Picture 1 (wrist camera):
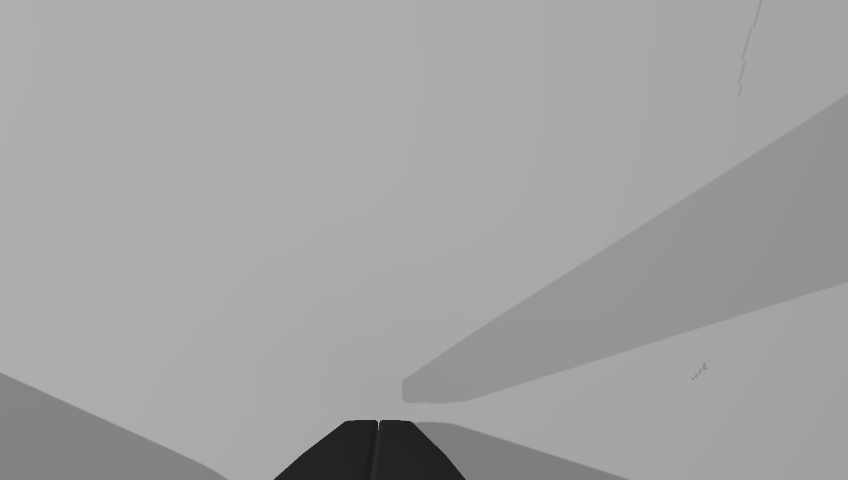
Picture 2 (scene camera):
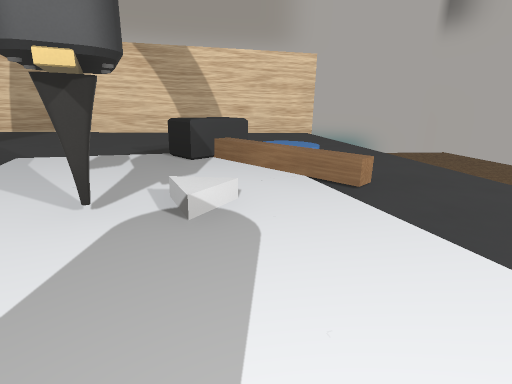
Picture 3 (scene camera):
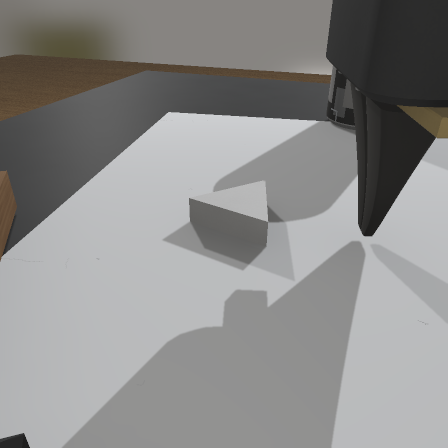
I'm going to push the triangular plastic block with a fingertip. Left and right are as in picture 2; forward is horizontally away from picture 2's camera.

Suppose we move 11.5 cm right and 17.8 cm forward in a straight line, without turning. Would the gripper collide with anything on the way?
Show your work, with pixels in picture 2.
Path of the gripper's tip: (86, 203) to (271, 156)
Height above the table: 0.5 cm to 0.5 cm
After 16.5 cm, a finger hits the mallet at (246, 143).
Answer: Yes.
